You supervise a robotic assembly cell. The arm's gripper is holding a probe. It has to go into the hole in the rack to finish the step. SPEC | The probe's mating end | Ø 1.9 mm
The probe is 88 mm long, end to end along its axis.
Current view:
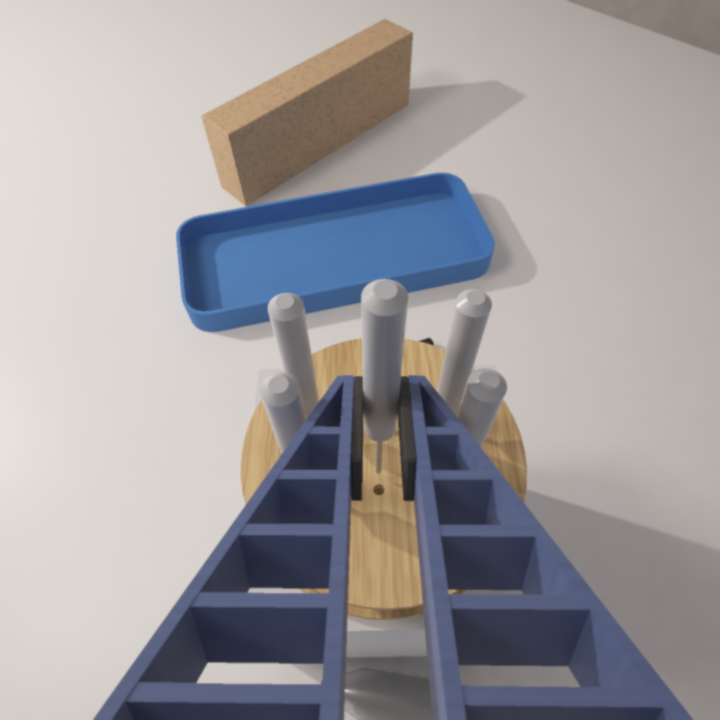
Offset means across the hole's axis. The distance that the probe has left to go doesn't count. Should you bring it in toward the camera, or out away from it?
In toward the camera
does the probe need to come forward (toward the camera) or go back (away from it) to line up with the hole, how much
forward, 4 mm
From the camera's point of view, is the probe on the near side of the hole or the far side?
The far side.
